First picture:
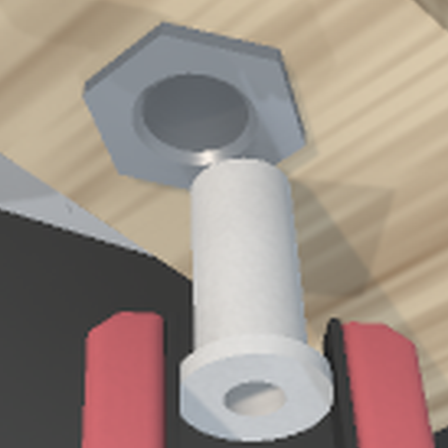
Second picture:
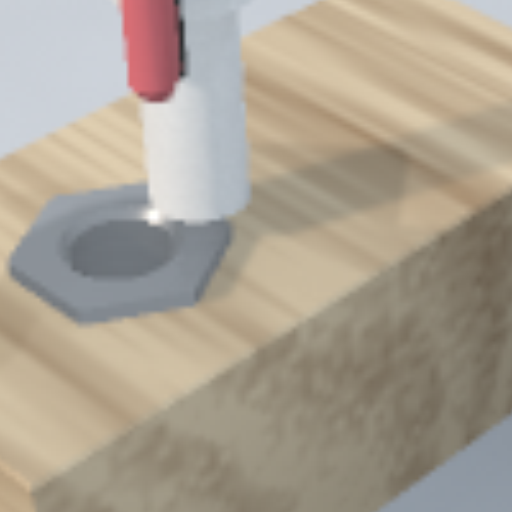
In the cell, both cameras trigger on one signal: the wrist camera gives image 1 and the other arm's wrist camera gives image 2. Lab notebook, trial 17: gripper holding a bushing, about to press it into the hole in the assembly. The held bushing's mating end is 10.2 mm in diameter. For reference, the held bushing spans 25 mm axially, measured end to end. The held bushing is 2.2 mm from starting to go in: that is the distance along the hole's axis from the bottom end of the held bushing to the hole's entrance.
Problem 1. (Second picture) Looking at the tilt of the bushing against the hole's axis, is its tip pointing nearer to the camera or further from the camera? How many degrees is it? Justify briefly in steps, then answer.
Tip at (200, 196)
20 mm back along its center line: (185, 16)
If it were straight, that would be at (181, 25)
The difference has a component of 9.4 px further from the camera
At about 5.33 px/mm, that's 9.4 / 5.33 = 1.8 mm
Its rear end leans asin(1.8 / 20) = 5° that way, so its tip points nearer to the camera
=> 5° nearer

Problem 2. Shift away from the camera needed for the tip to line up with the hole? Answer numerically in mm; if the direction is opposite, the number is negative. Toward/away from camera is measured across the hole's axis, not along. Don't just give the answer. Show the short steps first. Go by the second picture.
The second picture: tip at (200, 196), hole at (120, 242)
The first picture: tip at (240, 192), hole at (194, 121)
Let g be the gap along the axis, d the offset away from the second picture's camera, and s the offset to the right in the second picture
s ≈ 8.5 mm
In the second picture it looks 3.6 mm out along the axis: 0.81 g + 0.59 d - 0.02 s = 3.6
In the first picture it looks 5.4 mm across the axis (right is positive): 0.97 d + 0.24 s = 5.4
Solving: g = 2.1 mm, d = 3.5 mm
=> -3.5
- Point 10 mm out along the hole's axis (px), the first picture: (187, 194)
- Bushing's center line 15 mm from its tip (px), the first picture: (248, 311)
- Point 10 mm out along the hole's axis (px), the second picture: (109, 160)
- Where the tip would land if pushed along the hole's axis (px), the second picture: (202, 213)
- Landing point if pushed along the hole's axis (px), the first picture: (241, 177)
